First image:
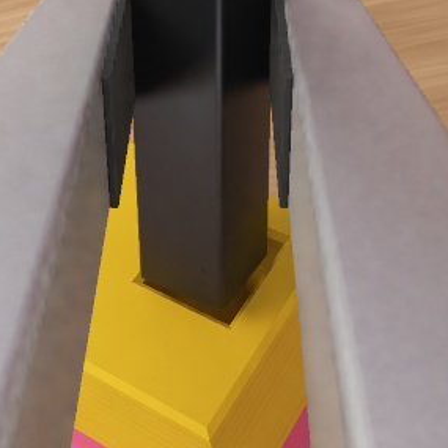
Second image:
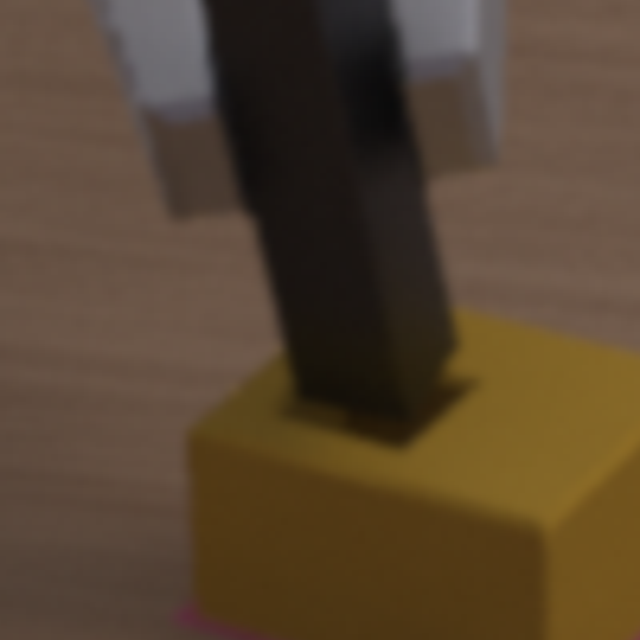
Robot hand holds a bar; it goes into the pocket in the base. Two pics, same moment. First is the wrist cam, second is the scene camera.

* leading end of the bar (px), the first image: [204, 263]
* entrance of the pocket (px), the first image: [212, 259]
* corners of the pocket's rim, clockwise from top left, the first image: [198, 204], [283, 239], [228, 321], [140, 279]
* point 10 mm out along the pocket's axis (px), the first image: [202, 218]
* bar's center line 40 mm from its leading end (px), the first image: [202, 36]
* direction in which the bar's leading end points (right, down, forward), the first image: [0.00, 0.90, 0.44]
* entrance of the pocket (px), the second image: [371, 396]
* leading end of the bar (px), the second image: [377, 370]
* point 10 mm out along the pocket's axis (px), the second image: [368, 323]
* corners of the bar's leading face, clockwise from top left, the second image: [344, 316], [463, 340], [410, 425], [291, 399]
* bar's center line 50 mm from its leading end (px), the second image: [303, 48]
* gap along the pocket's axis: 2.2 mm
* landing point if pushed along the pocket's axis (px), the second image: [377, 386]
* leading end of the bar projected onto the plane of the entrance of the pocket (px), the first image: [206, 272]
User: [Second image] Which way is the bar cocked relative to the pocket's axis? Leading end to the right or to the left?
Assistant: right
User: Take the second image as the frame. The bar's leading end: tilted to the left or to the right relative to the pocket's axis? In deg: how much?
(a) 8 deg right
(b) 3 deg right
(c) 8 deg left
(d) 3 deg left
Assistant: a
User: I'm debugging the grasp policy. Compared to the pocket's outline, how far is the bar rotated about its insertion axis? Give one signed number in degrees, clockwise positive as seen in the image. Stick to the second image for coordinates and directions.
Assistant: -4°
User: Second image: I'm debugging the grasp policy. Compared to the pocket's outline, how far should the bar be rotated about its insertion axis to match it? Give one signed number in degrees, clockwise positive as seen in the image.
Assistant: 4°
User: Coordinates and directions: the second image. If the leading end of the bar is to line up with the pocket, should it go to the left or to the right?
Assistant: left
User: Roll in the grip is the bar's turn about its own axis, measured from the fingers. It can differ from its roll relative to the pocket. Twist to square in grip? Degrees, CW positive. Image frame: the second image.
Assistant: -30°
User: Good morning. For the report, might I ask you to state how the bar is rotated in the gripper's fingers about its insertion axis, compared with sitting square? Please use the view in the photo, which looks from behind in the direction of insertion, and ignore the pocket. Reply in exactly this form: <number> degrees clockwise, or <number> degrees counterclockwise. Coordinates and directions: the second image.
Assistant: 30 degrees clockwise
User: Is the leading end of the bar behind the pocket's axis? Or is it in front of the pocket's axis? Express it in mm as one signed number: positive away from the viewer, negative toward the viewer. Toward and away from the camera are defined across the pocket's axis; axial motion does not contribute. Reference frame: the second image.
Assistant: +2.4
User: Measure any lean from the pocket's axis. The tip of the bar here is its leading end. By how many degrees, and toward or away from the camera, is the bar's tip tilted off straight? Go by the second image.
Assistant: 13 degrees, away from the camera.
